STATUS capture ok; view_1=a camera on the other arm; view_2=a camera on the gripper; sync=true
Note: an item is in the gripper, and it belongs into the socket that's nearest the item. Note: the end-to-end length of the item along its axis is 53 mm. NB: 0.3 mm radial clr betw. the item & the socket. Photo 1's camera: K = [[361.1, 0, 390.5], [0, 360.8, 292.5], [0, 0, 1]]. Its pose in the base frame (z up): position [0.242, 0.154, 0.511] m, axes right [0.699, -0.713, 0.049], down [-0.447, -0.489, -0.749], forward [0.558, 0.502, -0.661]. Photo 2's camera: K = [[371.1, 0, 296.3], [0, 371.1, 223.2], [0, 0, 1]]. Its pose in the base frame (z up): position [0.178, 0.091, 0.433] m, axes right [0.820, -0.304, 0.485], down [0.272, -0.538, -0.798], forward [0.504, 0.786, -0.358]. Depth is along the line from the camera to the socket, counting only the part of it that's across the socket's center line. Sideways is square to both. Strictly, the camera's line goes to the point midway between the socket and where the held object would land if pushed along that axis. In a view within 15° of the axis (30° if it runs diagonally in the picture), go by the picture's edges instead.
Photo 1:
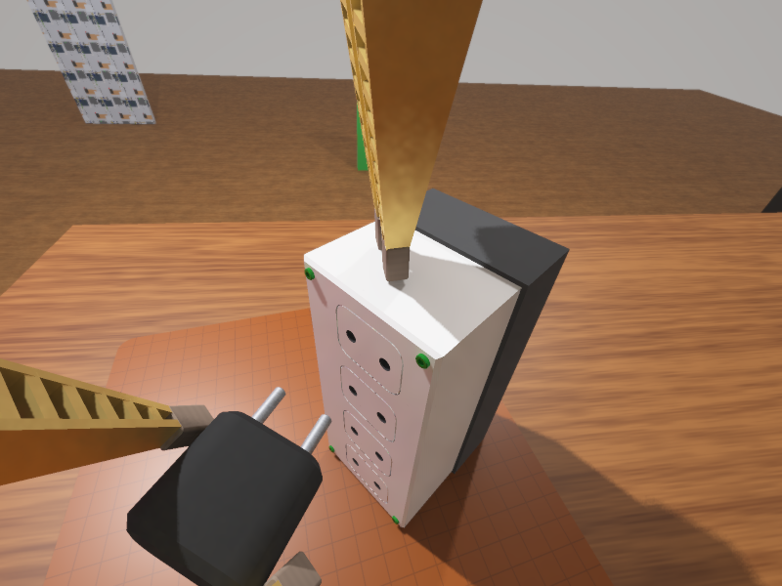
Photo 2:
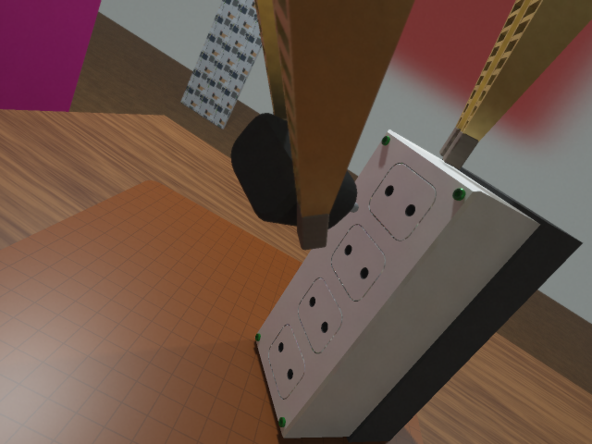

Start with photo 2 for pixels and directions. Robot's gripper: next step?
Swing the item's back end 2 degrees toward the top of the picture and 22 degrees further from the camera, pivoting on its leading end. Turn it 14 degrees anticlockwise, as seen from its back end. Shift the item 6 mm toward the top of the picture and 3 mm nearer to the camera. Then push it straight in.

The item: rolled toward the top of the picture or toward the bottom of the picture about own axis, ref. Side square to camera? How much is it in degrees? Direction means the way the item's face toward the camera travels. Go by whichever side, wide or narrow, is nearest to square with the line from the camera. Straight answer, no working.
down, 33 degrees
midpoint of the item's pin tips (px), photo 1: (304, 404)
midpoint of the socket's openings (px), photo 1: (367, 350)
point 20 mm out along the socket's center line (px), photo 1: (325, 380)
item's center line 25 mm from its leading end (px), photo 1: (257, 468)
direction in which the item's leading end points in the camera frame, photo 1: [0.38, -0.55, 0.74]
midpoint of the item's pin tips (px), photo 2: (343, 191)
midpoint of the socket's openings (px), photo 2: (399, 200)
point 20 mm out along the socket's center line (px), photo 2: (368, 186)
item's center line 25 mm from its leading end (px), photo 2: (310, 180)
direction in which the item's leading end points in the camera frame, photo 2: [0.62, 0.10, 0.78]
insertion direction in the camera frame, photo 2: [0.82, 0.27, 0.50]
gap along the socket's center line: 29 mm
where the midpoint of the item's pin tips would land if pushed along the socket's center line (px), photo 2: (389, 210)
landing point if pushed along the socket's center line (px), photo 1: (364, 359)

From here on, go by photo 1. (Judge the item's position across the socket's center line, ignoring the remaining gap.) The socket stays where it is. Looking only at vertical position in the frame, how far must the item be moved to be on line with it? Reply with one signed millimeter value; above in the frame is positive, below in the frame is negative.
+2 mm
